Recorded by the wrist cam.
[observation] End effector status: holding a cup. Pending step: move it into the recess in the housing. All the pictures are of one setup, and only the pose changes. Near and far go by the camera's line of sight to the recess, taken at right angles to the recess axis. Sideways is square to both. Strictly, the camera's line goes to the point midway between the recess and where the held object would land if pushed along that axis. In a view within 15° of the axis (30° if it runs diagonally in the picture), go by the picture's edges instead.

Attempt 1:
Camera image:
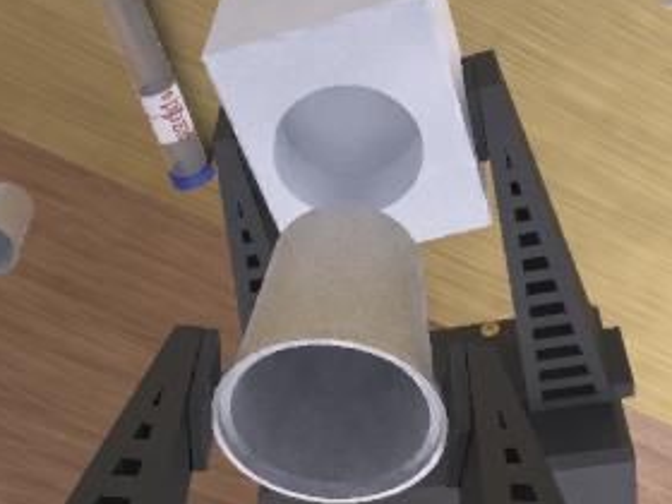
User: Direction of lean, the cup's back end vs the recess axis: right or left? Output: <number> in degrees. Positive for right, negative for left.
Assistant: -2
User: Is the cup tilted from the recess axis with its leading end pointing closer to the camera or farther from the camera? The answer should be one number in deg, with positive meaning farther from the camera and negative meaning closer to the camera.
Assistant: 0
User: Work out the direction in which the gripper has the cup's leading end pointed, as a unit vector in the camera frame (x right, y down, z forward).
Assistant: [0.08, -0.65, 0.76]

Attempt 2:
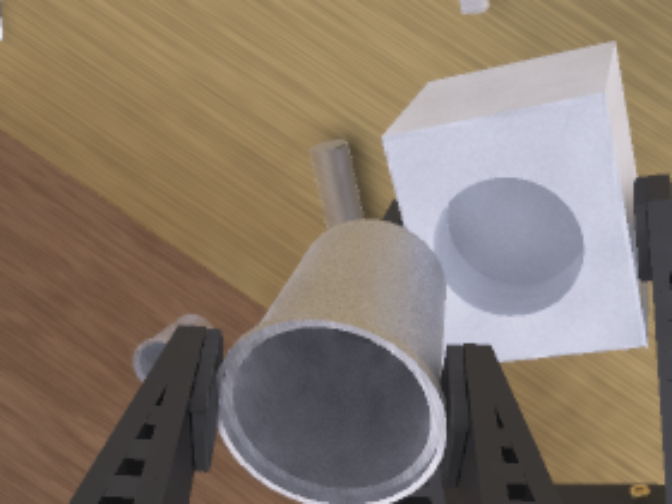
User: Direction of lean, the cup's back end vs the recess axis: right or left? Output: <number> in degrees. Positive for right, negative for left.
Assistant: 6
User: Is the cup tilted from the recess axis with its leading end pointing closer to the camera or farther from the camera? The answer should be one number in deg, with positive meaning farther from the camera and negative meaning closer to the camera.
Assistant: -4
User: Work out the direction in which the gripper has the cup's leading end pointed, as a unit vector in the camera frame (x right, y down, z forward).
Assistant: [0.20, -0.53, 0.82]

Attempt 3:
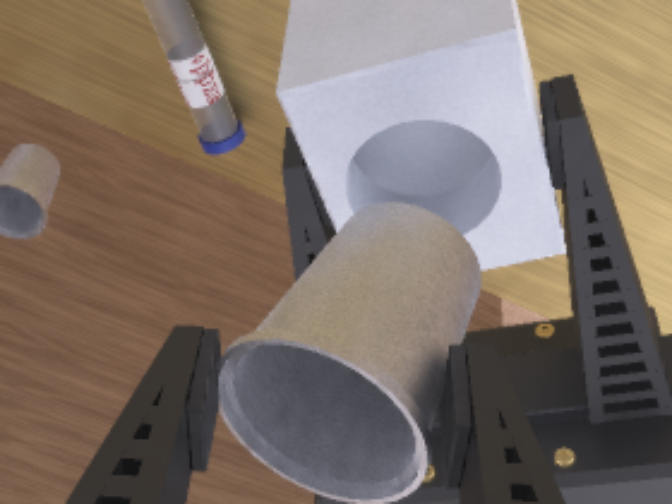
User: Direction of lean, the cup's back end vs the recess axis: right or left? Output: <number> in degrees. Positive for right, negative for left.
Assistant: -21
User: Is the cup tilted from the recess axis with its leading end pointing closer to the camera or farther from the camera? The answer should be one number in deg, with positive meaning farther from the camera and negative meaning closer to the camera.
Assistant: 2
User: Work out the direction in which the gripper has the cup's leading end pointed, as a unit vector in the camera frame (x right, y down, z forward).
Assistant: [0.40, -0.65, 0.64]

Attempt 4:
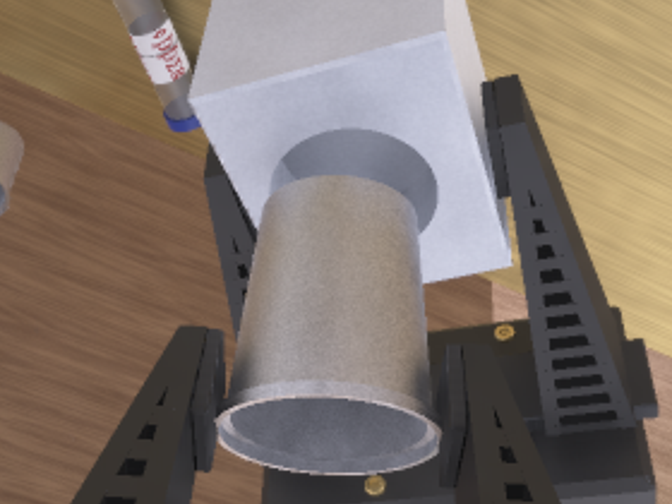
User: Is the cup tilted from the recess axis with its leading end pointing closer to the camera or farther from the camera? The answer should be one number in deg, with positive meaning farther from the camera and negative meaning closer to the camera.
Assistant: -15
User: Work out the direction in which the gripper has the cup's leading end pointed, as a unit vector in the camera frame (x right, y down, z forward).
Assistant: [0.05, -0.89, 0.46]

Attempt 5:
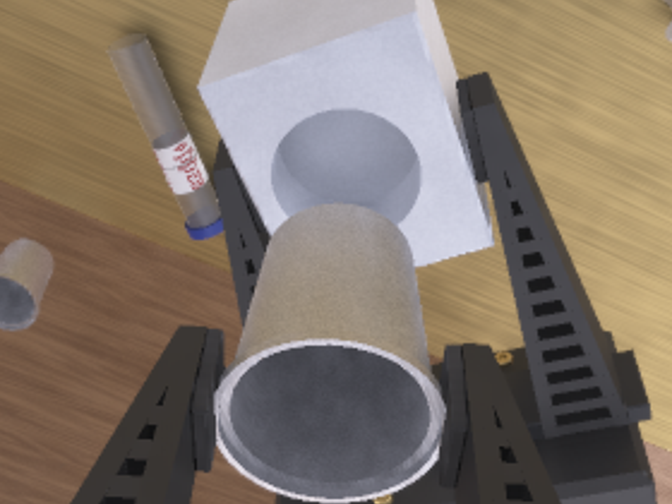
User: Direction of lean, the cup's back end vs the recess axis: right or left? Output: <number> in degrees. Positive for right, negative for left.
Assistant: 0
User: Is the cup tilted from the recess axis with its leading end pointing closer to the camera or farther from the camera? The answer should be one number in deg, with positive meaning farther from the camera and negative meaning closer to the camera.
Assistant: -3
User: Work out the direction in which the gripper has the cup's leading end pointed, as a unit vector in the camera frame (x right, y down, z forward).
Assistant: [0.04, -0.65, 0.76]

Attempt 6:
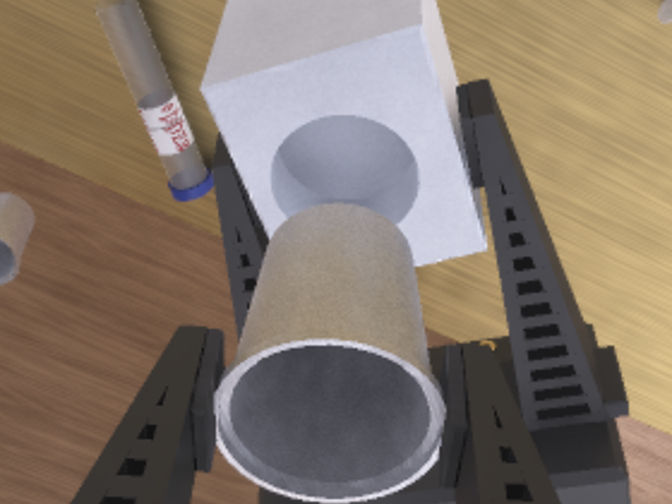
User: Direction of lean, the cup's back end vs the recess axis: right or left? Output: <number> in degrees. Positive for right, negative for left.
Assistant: 0
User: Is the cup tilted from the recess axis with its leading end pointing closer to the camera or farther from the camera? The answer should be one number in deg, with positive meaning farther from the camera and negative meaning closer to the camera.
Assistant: 0
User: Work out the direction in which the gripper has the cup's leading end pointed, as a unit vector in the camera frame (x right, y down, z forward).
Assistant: [0.04, -0.65, 0.76]

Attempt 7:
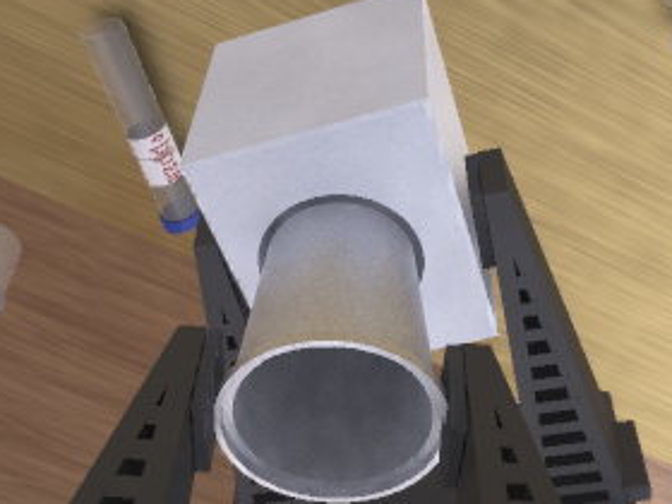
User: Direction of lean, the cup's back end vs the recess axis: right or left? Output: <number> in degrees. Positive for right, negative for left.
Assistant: 0
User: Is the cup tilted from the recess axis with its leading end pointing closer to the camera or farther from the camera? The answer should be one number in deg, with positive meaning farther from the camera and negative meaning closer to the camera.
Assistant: 0
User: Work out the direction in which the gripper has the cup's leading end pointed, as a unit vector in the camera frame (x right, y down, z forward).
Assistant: [0.04, -0.66, 0.75]
